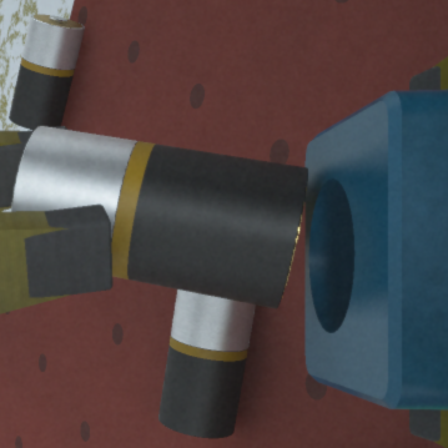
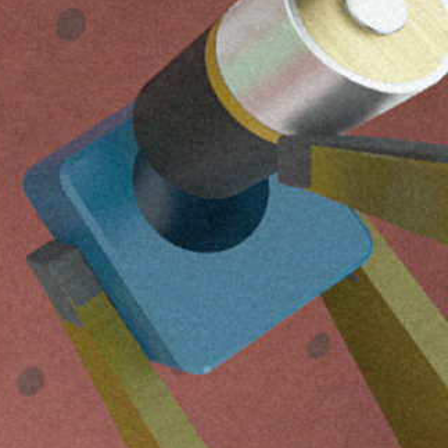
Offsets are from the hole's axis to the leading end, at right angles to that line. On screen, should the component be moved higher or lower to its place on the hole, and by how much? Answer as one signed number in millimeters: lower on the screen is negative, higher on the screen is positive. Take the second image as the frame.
-9.2 mm

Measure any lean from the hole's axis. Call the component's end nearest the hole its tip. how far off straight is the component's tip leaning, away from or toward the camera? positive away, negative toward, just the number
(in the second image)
-7°

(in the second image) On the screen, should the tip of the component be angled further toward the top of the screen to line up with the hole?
Yes

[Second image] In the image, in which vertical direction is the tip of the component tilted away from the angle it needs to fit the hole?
Down
